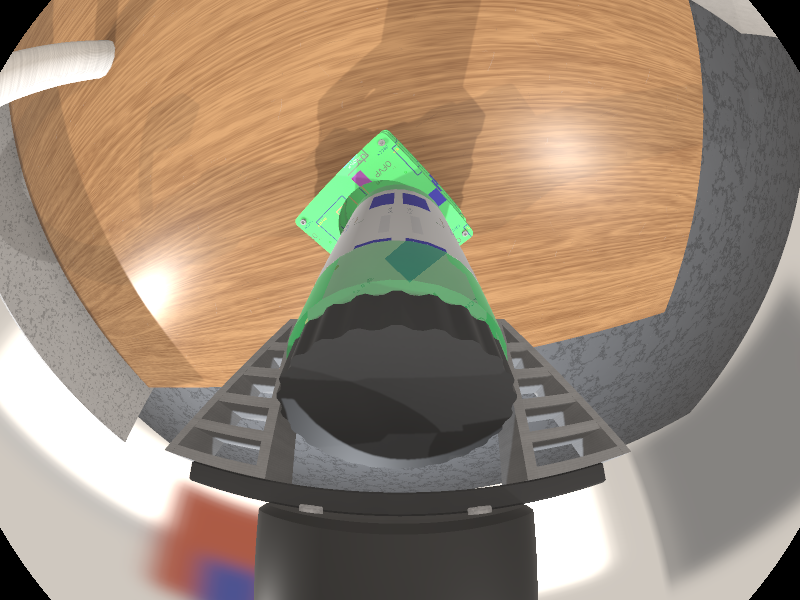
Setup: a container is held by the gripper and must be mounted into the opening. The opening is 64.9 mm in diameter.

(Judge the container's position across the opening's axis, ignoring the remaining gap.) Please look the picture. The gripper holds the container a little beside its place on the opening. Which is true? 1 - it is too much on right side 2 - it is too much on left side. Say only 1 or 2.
1

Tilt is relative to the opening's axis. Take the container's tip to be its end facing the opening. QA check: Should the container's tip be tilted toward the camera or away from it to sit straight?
The tip should be tilted 4.3° toward the camera.

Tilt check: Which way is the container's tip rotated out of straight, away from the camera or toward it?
The tip is rotated 4.3° away from the camera.

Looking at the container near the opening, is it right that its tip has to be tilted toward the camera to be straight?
Yes
